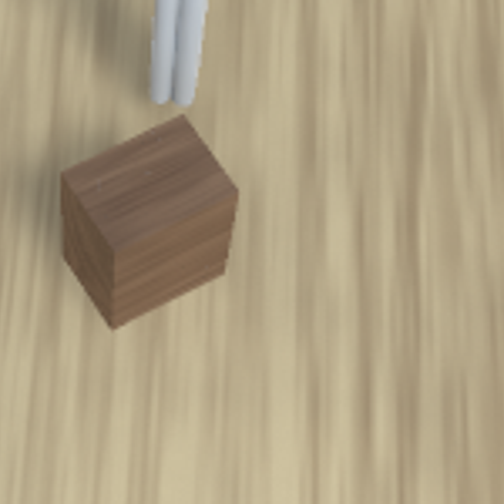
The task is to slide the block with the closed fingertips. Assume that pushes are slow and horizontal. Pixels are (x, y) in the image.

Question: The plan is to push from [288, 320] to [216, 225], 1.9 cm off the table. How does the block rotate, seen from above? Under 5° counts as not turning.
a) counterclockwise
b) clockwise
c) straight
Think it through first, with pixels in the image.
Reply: In the image, it goes mostly up.
The center of mass is at [146, 225]. Projected to the push's height, it's at [145, 232].
The push's line passes right of the center of mass.
Pushing up, right of the center of mass, turns it counterclockwise.
Answer: a
